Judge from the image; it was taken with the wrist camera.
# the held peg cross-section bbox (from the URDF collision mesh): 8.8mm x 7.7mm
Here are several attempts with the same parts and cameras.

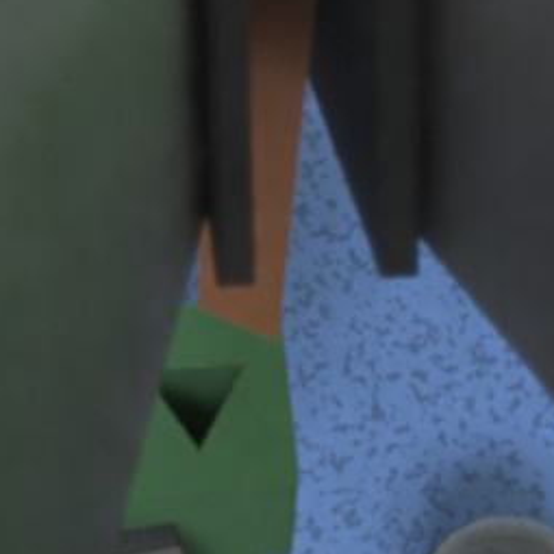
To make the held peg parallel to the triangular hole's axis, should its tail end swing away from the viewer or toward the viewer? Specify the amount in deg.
6° away
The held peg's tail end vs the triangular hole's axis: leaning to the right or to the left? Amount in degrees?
1° right
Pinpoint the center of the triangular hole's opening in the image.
(195, 393)
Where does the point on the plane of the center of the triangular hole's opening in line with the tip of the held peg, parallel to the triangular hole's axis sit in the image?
(246, 351)

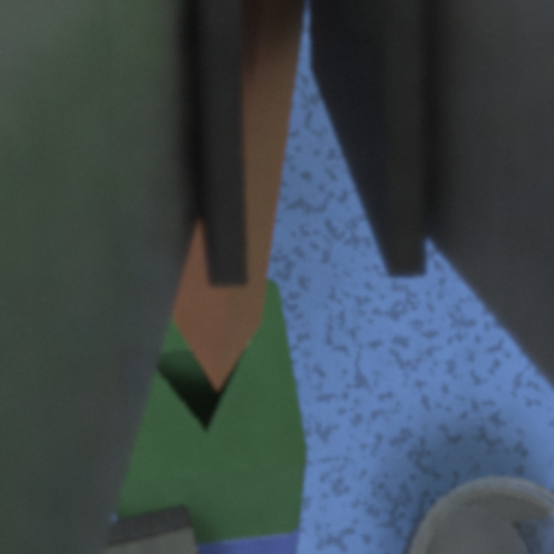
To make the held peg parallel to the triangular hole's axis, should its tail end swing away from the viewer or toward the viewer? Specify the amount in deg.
0°
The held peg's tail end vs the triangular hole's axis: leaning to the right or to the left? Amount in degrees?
3° right
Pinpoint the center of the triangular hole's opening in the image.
(199, 375)
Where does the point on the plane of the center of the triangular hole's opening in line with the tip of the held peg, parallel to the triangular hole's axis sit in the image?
(216, 385)

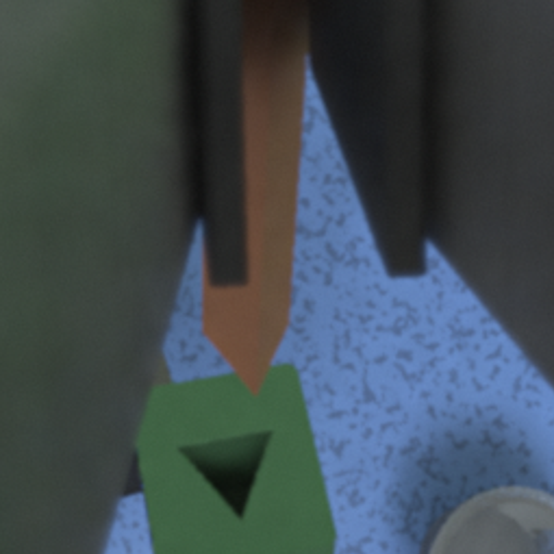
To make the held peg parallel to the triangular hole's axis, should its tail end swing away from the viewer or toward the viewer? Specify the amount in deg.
4° toward
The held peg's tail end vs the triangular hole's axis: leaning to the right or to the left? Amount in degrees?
2° right
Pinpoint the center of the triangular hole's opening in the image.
(230, 464)
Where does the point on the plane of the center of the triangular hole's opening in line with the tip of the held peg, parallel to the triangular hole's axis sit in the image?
(250, 460)

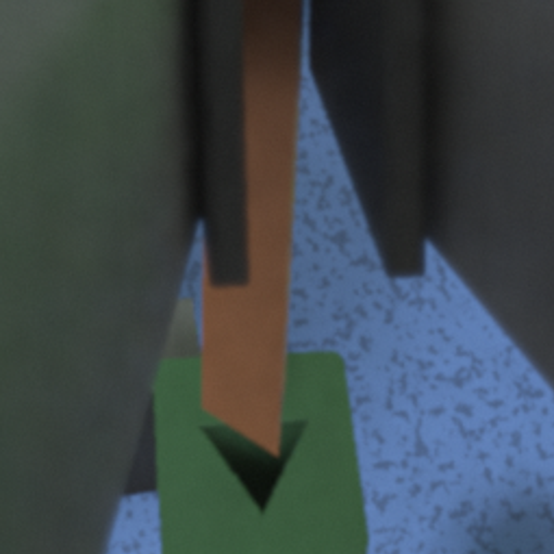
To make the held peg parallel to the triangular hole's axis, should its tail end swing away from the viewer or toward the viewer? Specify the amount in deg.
8° toward
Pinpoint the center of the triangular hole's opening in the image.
(256, 451)
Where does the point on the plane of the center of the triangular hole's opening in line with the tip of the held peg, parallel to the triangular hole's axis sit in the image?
(253, 449)

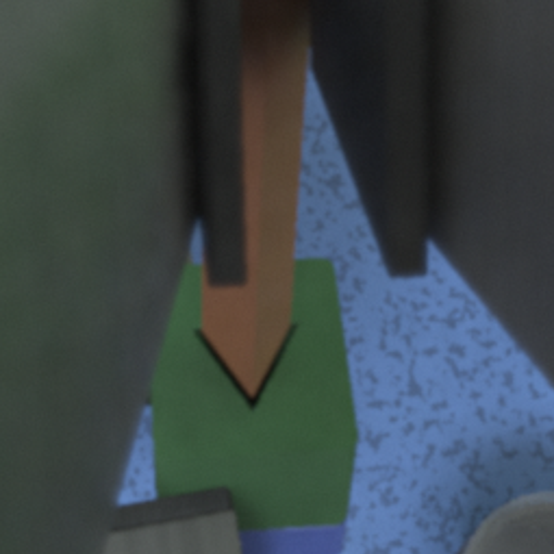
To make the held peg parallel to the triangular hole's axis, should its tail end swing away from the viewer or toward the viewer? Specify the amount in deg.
0°
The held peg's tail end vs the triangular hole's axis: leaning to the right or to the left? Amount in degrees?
0°
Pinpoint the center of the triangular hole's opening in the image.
(248, 352)
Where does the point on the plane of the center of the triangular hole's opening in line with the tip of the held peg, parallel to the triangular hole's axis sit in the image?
(248, 352)

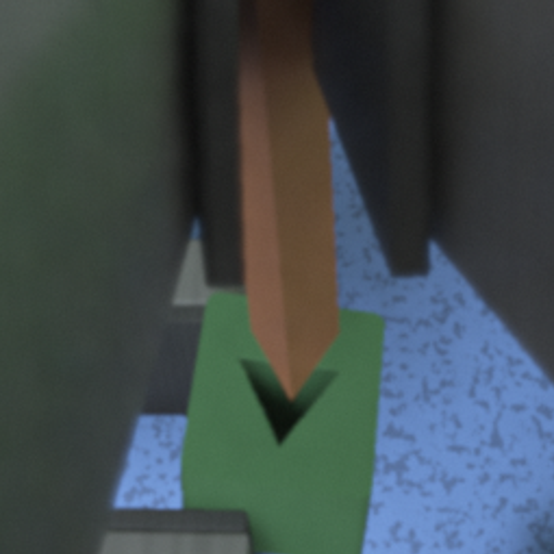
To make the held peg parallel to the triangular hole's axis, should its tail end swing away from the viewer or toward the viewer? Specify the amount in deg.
1° toward
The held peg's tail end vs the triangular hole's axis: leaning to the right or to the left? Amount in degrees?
5° left
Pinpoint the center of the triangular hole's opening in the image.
(286, 390)
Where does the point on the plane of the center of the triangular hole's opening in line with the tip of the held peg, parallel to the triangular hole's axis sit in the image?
(289, 414)

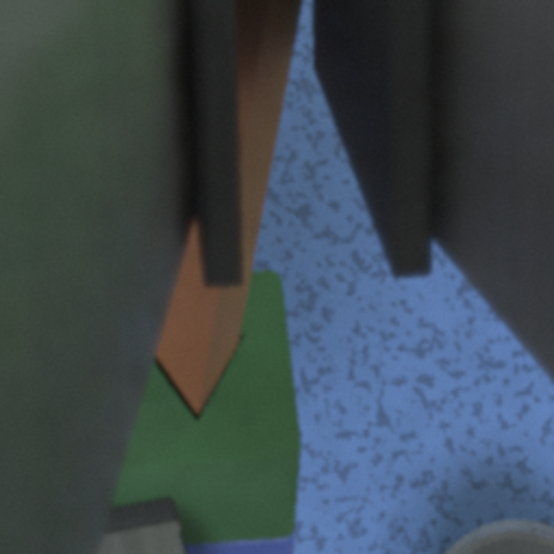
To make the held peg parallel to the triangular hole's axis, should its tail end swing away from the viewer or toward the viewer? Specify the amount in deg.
0°
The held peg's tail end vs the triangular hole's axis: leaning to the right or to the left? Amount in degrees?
6° right
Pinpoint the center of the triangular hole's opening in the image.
(193, 363)
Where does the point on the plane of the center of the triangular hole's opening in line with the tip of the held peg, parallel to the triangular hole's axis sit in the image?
(194, 379)
